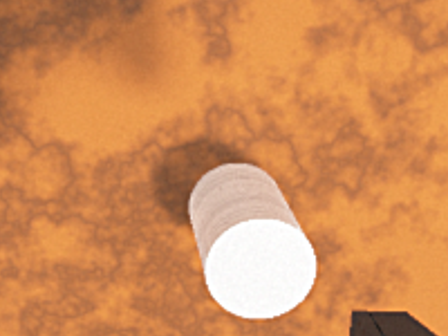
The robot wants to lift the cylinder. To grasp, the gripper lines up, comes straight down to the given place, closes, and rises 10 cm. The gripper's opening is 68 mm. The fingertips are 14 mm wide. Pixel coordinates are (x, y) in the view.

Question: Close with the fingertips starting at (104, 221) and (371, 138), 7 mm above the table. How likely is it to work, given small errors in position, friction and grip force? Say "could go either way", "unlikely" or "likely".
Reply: could go either way
